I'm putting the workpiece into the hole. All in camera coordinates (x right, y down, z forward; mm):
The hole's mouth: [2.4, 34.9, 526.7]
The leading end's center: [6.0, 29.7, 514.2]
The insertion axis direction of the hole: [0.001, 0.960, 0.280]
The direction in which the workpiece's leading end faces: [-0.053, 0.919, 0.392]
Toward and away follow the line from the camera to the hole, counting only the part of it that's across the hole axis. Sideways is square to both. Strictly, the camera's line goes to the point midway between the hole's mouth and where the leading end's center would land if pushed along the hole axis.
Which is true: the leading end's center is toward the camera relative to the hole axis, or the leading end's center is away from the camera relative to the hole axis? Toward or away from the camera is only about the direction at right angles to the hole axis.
Toward
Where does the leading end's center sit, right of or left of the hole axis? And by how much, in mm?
Right, 3.7 mm
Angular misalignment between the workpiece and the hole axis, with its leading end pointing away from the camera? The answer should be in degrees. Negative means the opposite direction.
6.8
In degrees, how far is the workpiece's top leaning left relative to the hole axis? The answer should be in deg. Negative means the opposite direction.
-3.2
